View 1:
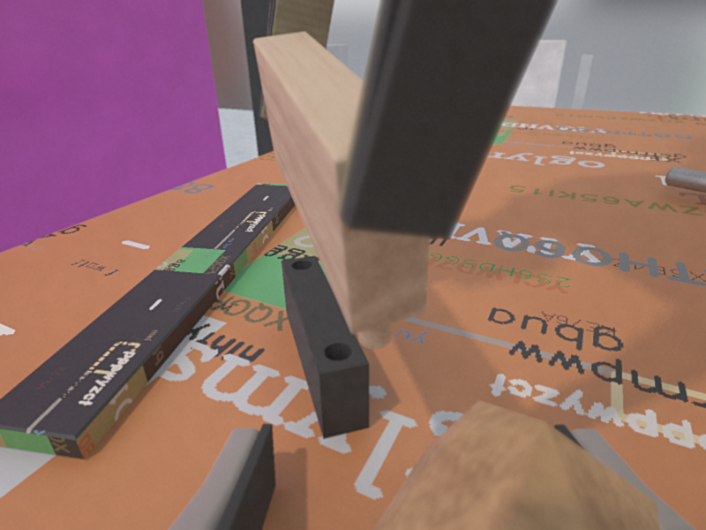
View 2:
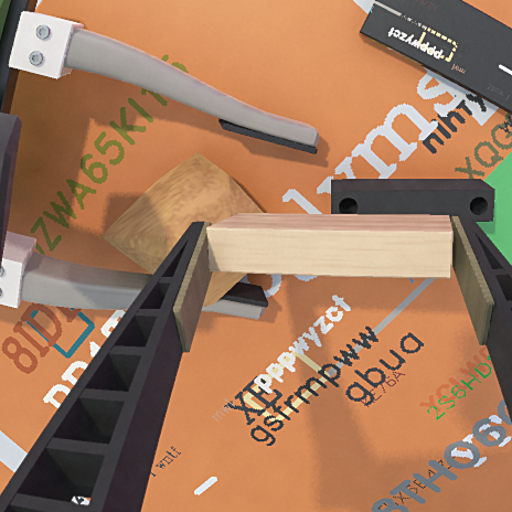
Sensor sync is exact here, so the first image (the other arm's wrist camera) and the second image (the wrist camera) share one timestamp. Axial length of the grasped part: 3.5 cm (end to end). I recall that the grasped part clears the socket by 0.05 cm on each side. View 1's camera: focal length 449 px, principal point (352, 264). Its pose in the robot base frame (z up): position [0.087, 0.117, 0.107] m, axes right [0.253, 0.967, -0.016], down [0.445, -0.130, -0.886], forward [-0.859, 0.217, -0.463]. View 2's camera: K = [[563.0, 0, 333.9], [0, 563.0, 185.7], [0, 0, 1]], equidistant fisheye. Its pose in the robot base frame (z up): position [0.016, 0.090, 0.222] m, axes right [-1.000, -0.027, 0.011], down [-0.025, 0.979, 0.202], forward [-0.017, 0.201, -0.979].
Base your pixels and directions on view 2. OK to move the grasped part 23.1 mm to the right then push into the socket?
Not yet. Tilt the grasped part's rear end 10 degrees to the right and 6 degrees toward the bottom of the picture, pivoting on its leading end. Then make that move, and guide it straight in.
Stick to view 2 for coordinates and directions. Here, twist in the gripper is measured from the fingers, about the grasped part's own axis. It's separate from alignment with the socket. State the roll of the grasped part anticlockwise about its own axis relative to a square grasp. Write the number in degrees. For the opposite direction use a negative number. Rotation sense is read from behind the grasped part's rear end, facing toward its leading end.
-1
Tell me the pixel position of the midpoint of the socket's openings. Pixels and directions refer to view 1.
(317, 301)
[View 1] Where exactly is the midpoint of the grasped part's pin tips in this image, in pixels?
(336, 260)
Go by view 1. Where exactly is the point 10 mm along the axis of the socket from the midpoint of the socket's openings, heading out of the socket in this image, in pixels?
(314, 268)
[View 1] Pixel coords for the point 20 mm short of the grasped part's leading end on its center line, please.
(326, 168)
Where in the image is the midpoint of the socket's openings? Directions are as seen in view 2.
(414, 206)
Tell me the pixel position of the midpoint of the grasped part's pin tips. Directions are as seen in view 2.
(347, 227)
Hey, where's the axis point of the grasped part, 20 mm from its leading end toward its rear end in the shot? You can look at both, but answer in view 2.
(335, 240)
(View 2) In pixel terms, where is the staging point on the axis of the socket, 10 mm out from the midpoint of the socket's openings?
(419, 214)
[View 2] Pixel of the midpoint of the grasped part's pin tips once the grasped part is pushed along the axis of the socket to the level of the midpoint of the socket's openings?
(344, 207)
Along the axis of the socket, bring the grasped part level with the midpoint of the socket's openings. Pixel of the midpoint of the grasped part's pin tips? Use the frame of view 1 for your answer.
(340, 354)
